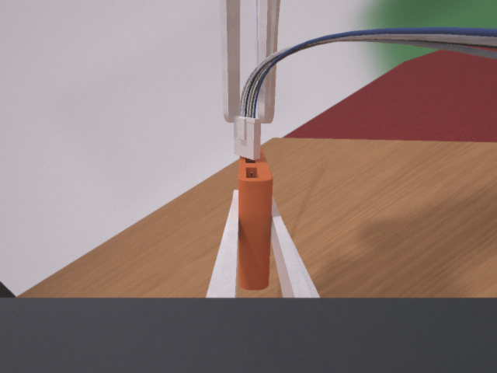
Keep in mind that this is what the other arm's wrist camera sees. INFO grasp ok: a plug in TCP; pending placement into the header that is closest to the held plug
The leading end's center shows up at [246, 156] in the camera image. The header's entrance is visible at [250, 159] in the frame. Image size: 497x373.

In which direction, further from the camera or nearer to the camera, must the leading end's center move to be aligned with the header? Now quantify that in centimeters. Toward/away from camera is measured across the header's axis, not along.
Hard to tell from this view: somewhere between 0.7 cm nearer and 0.5 cm further. A closer look or another angle would help.
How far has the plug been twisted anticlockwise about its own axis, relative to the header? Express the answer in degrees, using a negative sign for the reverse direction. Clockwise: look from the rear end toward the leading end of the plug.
+38
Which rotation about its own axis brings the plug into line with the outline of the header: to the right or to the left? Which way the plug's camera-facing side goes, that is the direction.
Left
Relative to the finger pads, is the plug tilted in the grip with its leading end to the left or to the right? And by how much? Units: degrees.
3 degrees left
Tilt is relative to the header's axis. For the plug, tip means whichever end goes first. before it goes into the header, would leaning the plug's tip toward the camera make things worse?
no
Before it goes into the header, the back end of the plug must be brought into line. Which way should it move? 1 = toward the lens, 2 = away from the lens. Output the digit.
2
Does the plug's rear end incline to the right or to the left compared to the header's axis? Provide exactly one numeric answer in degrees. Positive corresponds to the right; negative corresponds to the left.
0
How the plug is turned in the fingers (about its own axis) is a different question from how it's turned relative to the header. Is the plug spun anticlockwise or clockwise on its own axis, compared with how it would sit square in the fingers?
Clockwise
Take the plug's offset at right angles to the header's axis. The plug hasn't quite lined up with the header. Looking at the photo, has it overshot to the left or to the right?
It has overshot to the left.
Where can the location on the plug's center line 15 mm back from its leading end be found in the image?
[246, 130]
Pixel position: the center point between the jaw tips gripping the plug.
[248, 122]
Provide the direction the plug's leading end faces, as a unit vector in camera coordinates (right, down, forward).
[0.00, 0.93, 0.38]
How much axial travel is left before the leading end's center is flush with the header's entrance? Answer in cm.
0.2 cm
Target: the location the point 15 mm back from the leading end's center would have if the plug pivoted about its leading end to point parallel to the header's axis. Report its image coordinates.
[246, 130]
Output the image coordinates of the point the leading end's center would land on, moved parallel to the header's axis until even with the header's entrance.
[246, 159]
